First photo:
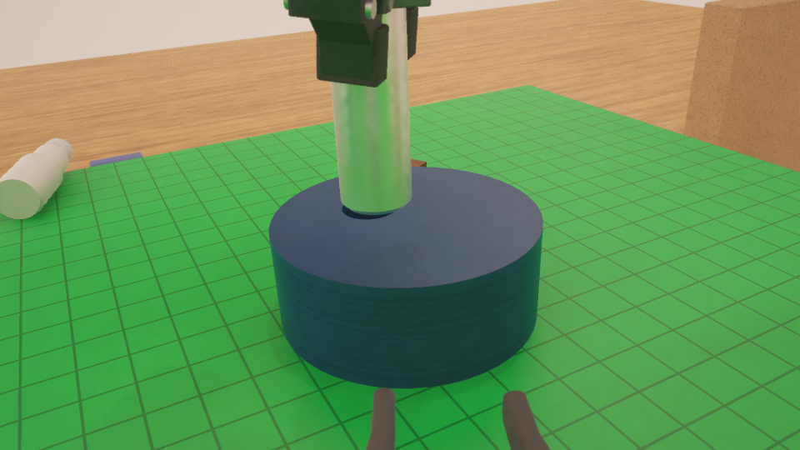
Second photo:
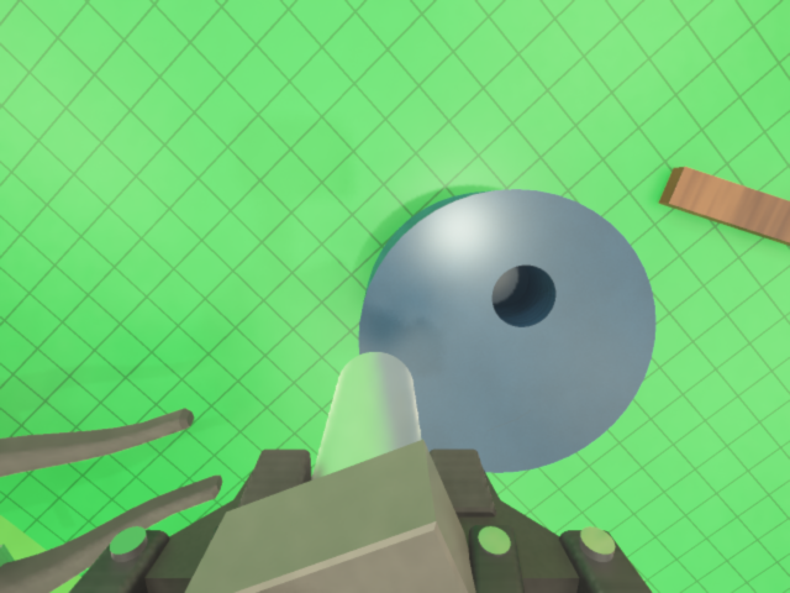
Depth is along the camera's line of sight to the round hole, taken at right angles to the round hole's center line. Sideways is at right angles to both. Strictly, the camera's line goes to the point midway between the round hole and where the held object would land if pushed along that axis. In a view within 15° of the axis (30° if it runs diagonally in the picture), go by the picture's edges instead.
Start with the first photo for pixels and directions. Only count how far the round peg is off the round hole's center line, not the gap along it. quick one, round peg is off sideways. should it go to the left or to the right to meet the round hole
to the left

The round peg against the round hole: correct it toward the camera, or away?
away

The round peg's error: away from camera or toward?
Toward the camera.
